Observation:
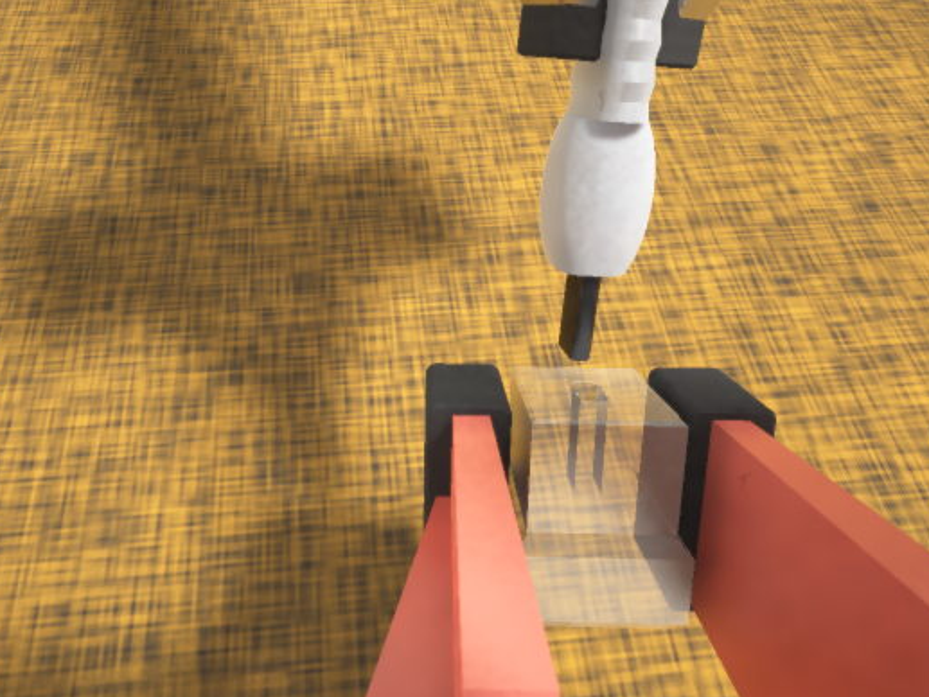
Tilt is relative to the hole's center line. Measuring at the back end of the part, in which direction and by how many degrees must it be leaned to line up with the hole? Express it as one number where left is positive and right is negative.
+3.8°

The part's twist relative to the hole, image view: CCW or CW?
CCW

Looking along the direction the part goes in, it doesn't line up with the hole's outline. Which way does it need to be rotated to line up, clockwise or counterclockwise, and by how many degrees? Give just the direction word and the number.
clockwise 7.7

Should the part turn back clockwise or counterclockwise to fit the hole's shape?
clockwise

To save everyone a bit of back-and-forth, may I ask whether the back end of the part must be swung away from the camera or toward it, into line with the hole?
Away

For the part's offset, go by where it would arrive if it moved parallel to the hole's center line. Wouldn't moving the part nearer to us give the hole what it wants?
Yes

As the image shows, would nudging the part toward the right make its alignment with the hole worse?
No

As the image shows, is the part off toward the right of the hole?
No

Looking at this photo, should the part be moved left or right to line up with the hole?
It should be moved right.
